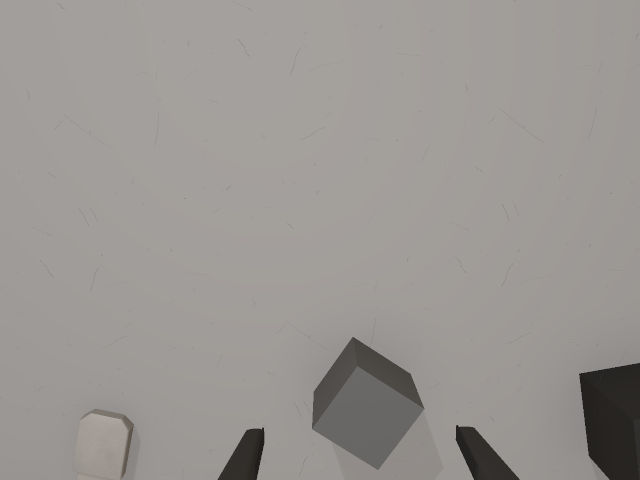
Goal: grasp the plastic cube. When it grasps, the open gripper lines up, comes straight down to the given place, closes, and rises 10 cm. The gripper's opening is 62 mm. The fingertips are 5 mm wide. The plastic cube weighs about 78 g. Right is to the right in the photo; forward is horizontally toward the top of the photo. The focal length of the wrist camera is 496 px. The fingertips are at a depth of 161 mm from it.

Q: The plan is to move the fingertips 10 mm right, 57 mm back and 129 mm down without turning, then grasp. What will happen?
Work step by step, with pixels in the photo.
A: Open fingertips: (309, 403) and (412, 401)
Their height above the table: 19 mm
Way in: clear.
The fingers overlap it by 25 mm from their tips.
Width at the pads: 56 mm
Once gripped, the pads press on it about 15° from head-on.
Weight: about 78 g
Center of mass: (364, 399), 5 mm horizontally from the middle of where it's gripped
The pads can hold that.
Answer: It's held firmly, and lifts cleanly.

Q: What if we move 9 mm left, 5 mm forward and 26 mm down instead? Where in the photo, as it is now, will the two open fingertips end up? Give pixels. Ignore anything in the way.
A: (248, 382) and (413, 380)
